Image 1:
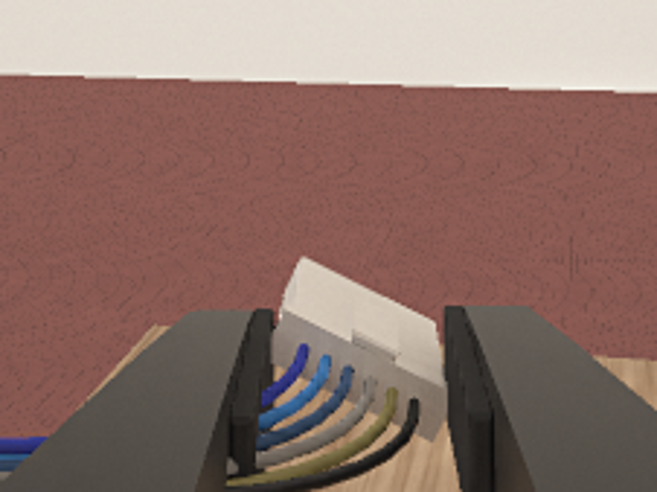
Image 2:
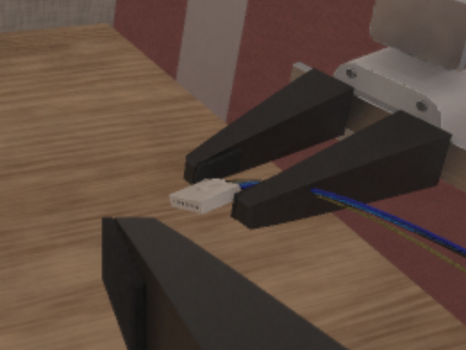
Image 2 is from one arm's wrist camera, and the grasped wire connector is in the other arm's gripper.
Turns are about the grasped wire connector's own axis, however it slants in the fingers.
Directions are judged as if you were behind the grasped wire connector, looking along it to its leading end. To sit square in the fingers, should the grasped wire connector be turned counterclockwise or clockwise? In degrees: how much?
Counterclockwise, 27.0°
